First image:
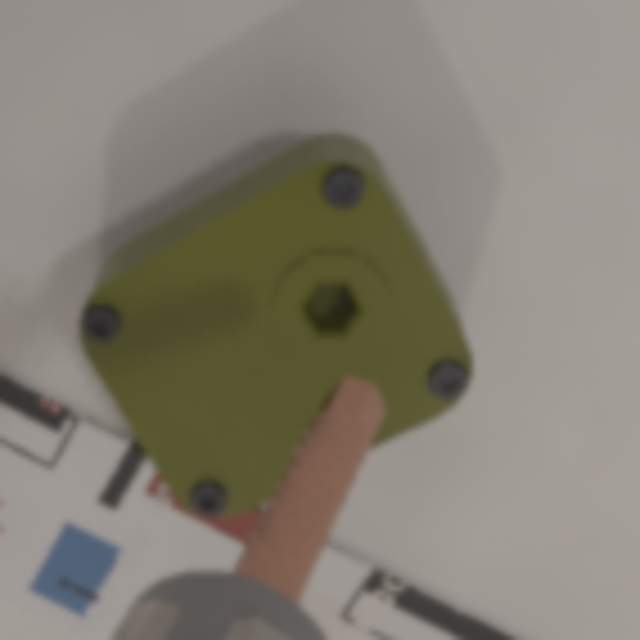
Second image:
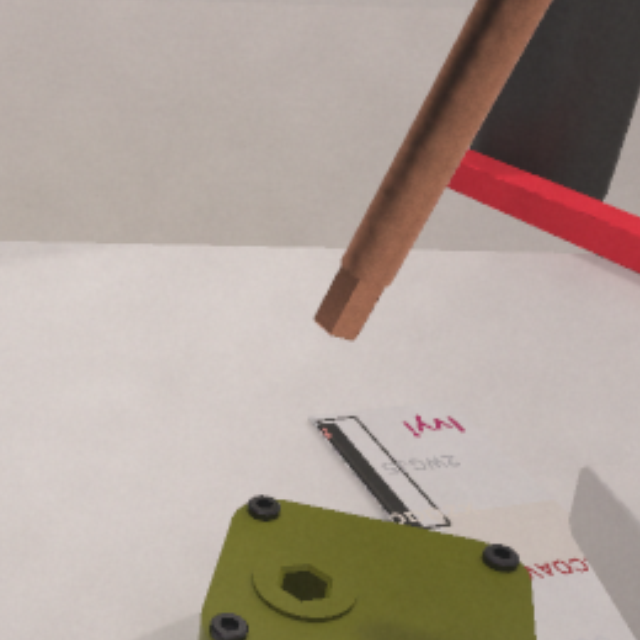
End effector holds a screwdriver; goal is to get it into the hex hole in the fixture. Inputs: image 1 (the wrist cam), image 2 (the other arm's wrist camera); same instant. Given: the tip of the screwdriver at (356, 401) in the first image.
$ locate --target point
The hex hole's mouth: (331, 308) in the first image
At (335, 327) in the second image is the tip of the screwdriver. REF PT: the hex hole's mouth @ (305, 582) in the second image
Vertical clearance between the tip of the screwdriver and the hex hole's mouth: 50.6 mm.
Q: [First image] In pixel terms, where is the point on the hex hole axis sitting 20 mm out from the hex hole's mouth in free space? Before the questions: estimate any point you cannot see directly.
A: (333, 345)
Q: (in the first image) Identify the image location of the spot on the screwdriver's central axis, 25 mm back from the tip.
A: (309, 496)
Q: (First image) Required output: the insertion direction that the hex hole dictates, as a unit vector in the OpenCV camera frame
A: [0.16, -0.43, 0.89]
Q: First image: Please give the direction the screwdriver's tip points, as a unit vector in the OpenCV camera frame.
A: [0.38, -0.53, 0.75]
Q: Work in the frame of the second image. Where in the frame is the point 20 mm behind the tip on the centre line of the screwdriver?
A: (398, 211)
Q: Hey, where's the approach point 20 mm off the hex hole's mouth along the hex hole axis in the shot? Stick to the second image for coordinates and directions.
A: (323, 491)
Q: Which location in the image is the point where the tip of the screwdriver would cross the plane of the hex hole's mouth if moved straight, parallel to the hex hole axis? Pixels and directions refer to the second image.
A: (288, 579)
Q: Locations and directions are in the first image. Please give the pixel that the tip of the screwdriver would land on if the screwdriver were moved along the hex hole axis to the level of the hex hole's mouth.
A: (346, 298)
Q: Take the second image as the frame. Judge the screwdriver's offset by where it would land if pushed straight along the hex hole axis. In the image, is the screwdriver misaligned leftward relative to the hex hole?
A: Yes
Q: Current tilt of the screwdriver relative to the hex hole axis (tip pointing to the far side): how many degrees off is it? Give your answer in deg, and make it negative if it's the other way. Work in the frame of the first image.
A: -7
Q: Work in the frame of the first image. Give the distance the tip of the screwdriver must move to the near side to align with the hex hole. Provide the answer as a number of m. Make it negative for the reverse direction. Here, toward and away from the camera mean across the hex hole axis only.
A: -0.0016
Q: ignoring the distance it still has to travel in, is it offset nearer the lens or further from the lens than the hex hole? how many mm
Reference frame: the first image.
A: nearer the lens, 1.6 mm
